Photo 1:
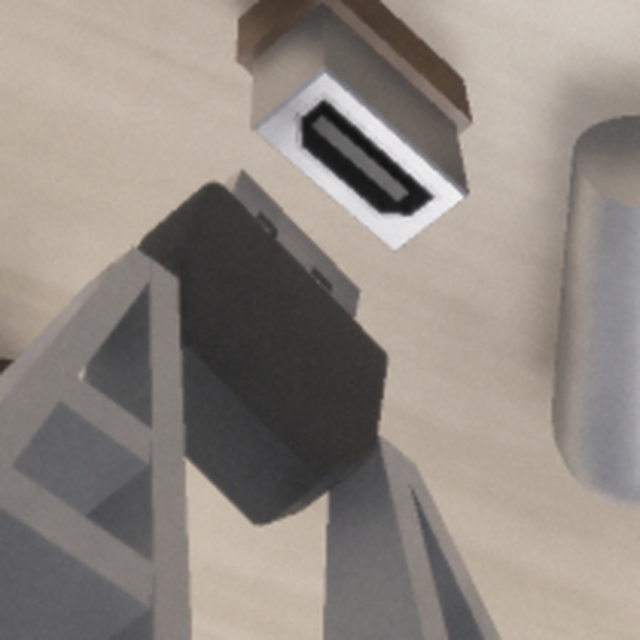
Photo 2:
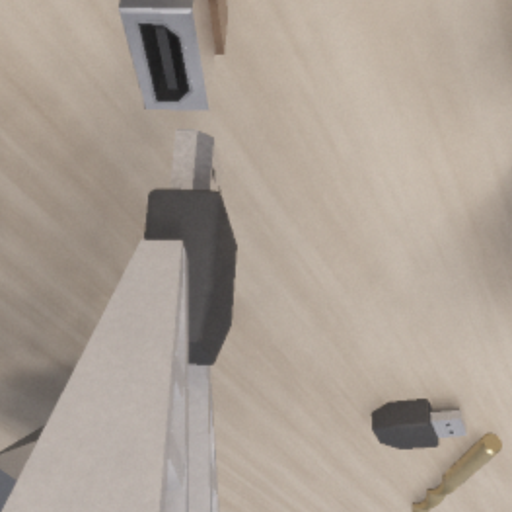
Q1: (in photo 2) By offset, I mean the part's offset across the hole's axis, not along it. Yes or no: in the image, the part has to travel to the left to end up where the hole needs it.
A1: Yes
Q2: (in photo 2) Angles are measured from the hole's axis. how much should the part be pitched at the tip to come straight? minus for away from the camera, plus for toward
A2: -13.1°
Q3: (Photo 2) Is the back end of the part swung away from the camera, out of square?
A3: Yes
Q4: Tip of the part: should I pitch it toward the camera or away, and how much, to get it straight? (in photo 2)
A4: Away, 13.1°
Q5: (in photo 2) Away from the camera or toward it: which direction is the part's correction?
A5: Toward the camera.
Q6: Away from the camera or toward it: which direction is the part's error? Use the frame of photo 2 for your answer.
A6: Away from the camera.
